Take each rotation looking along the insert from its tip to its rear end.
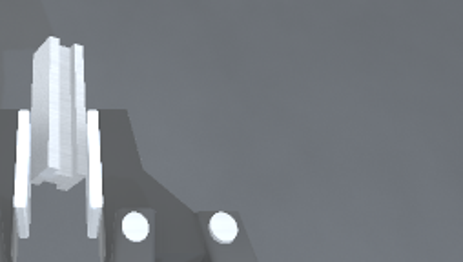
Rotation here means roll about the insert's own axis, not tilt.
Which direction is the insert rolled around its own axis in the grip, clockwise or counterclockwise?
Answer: counterclockwise

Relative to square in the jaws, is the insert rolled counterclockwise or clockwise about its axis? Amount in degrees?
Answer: counterclockwise, 27.9°
